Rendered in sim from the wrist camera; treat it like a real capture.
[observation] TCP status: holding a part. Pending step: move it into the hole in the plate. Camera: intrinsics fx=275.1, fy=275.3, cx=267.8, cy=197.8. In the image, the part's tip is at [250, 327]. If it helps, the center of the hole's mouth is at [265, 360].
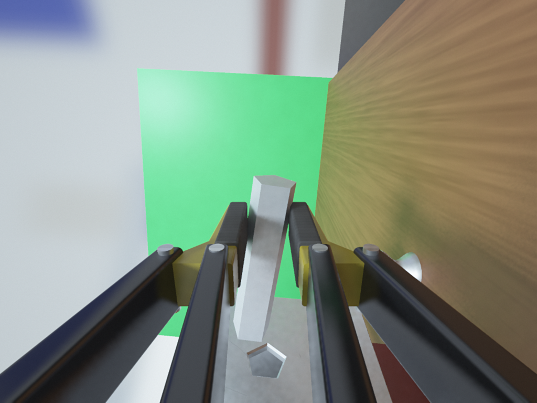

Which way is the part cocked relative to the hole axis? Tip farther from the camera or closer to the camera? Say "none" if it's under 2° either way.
none
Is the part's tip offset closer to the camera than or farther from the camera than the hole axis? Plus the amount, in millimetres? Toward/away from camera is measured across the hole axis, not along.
1 mm farther
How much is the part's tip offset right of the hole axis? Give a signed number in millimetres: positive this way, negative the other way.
-9
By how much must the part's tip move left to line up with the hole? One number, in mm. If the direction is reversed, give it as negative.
-9
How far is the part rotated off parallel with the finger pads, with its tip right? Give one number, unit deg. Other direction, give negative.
-9
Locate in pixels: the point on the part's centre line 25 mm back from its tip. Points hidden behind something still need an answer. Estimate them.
[257, 288]
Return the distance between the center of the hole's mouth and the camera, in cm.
17.4 cm
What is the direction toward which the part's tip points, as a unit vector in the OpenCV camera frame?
[-0.15, 0.93, 0.32]
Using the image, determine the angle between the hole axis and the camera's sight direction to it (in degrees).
41
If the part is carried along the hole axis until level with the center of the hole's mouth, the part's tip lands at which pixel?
[249, 358]
